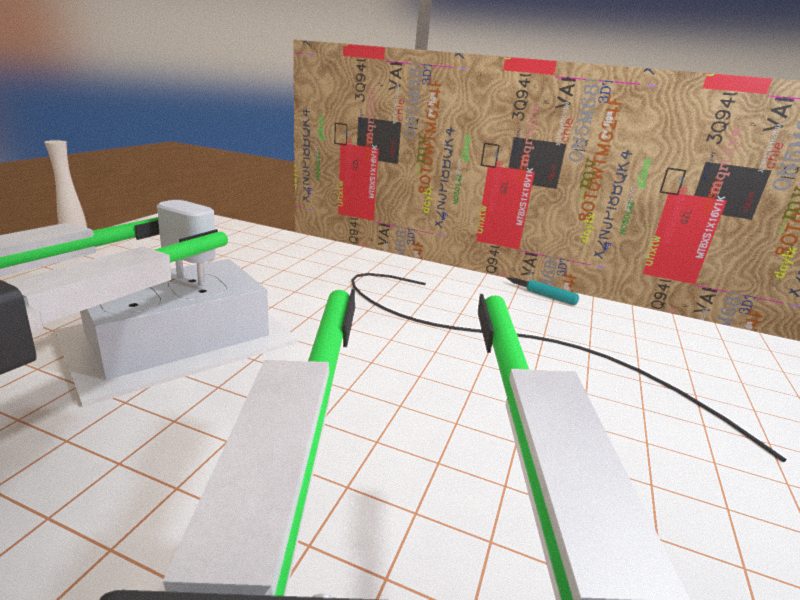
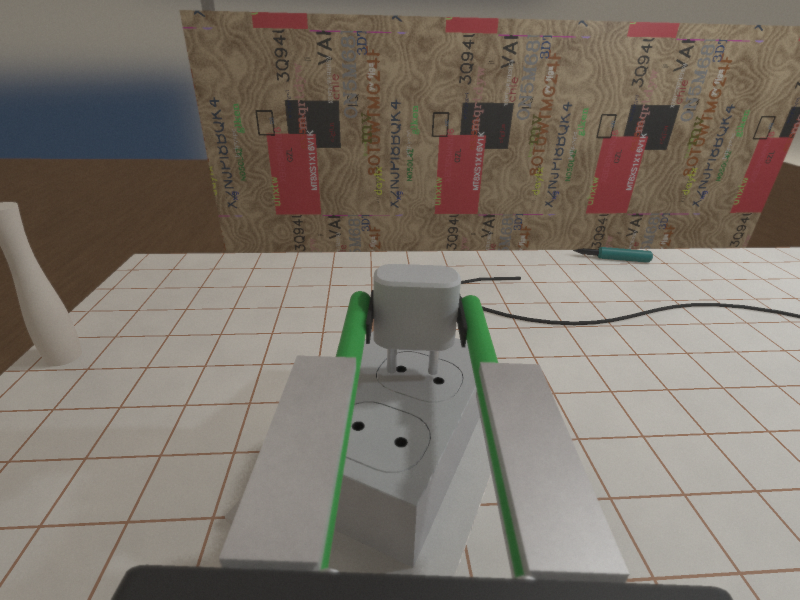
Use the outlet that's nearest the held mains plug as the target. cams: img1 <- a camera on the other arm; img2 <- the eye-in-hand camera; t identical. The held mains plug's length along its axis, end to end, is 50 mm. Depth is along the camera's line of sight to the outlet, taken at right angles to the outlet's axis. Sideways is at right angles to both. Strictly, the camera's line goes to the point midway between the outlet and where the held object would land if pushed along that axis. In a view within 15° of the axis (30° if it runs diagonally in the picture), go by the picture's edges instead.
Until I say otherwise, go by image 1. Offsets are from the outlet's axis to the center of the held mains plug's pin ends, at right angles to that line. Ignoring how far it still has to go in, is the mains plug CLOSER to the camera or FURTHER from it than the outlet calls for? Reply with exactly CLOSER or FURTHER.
FURTHER
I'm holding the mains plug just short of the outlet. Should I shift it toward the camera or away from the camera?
I should shift it toward the camera.
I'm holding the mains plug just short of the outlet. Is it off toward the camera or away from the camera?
It's off away from the camera.
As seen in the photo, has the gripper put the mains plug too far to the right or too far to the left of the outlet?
It has put it too far to the left.
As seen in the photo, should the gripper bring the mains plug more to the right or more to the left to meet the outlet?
It should bring it more to the right.
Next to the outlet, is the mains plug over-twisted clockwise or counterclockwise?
counterclockwise
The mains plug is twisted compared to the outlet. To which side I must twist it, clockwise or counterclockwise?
Clockwise
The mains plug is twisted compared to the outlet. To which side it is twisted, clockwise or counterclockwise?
Counterclockwise
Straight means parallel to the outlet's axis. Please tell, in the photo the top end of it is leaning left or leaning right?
right
